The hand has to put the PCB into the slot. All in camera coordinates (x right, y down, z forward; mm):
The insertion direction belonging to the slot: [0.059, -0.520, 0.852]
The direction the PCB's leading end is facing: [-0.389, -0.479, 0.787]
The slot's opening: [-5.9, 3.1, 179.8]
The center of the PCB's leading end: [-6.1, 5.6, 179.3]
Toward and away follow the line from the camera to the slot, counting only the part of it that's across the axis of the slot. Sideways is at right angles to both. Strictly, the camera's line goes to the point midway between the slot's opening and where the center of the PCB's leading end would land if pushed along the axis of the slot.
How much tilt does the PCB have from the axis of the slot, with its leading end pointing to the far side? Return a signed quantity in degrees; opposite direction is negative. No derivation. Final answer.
+4

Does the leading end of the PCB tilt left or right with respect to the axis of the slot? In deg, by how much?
26° left

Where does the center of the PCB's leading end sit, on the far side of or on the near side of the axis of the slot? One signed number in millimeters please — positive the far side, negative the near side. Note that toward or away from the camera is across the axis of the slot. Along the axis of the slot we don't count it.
+2
